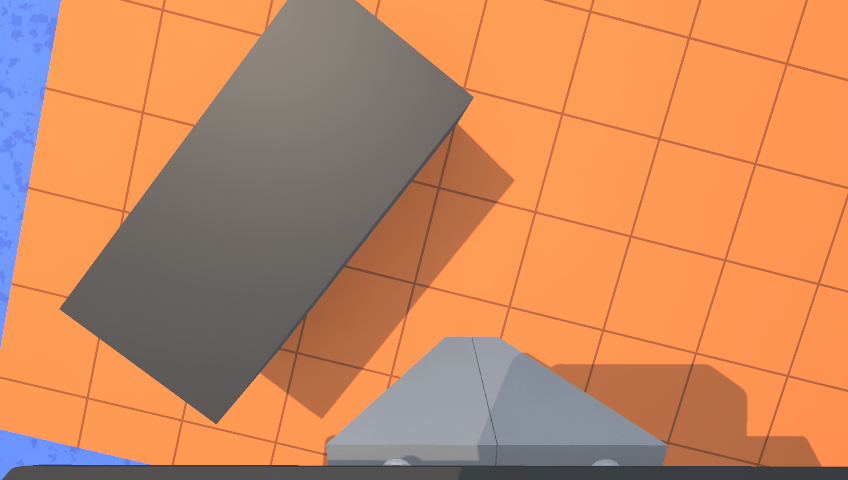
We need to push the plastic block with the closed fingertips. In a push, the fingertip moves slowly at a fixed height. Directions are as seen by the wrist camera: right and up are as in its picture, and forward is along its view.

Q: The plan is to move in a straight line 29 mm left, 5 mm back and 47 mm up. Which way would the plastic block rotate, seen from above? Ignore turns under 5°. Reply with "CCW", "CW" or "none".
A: CCW

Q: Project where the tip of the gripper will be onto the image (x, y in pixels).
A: (357, 164)

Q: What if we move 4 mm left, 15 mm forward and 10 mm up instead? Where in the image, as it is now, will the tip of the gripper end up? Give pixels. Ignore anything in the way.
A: (454, 303)

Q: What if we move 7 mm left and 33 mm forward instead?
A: (440, 326)

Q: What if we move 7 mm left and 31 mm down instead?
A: (442, 465)

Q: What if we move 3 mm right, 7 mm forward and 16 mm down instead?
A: (478, 398)
